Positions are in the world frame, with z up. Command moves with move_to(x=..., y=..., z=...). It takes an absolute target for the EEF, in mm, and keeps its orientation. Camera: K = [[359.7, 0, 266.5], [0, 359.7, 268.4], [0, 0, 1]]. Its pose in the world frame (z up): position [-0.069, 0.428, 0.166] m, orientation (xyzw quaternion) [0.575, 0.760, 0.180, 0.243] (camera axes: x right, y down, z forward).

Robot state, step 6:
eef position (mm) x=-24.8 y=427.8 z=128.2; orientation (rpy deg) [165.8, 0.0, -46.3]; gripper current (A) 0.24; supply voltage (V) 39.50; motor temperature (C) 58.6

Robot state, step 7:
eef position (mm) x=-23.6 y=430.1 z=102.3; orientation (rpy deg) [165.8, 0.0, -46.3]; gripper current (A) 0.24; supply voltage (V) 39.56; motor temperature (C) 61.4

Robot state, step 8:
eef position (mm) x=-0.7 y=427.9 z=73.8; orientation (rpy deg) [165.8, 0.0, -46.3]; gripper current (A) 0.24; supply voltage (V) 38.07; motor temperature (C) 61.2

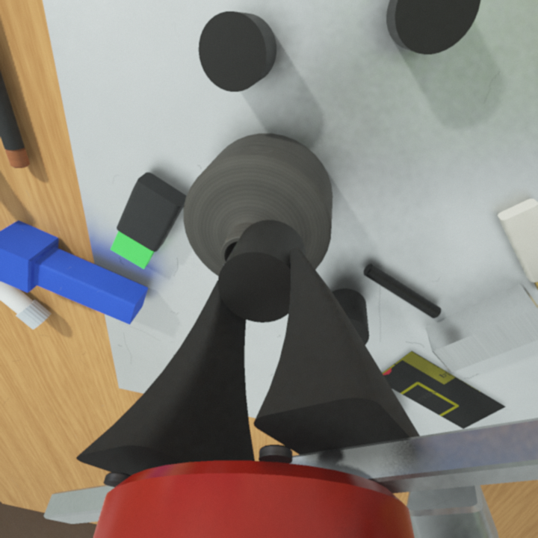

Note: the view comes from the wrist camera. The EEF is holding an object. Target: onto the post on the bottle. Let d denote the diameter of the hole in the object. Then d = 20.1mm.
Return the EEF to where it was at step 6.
move_to(x=-24.8, y=427.8, z=128.2)
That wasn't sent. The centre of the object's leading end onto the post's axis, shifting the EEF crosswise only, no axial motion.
move_to(x=7.3, y=418.7, z=73.8)
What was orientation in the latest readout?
[165.8, 0.0, -46.3]
